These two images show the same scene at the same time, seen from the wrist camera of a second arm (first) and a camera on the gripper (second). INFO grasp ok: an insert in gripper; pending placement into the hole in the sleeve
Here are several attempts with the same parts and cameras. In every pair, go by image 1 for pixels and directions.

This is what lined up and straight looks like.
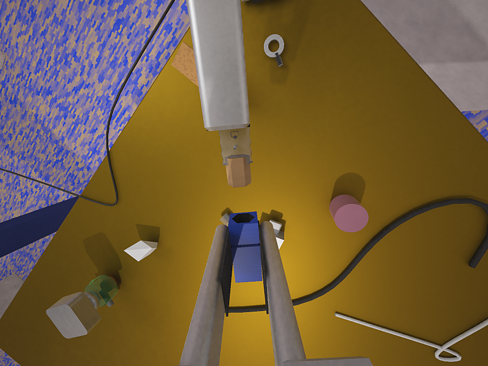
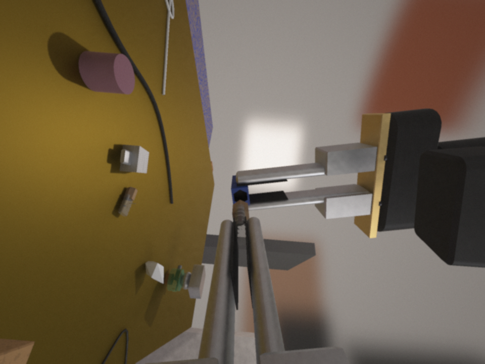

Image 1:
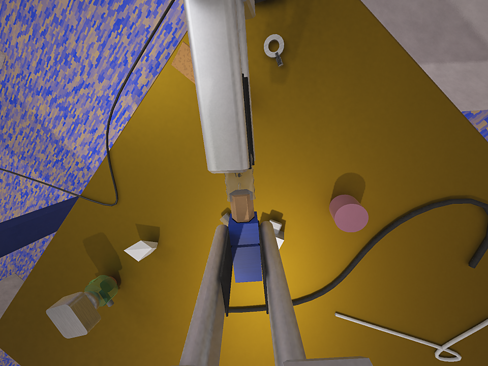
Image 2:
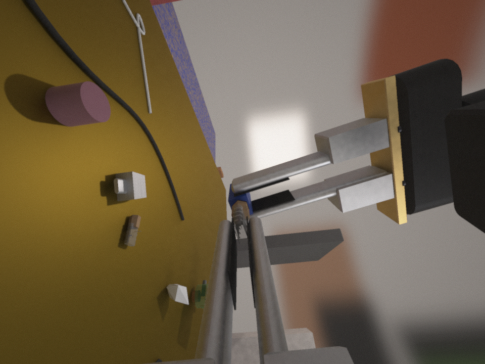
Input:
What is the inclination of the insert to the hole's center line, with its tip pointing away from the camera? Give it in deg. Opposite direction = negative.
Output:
0
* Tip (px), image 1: [243, 217]
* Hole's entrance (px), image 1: [243, 217]
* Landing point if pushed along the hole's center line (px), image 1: [243, 217]
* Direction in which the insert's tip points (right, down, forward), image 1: [0.09, 0.95, 0.30]
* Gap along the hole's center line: 0.02 cm
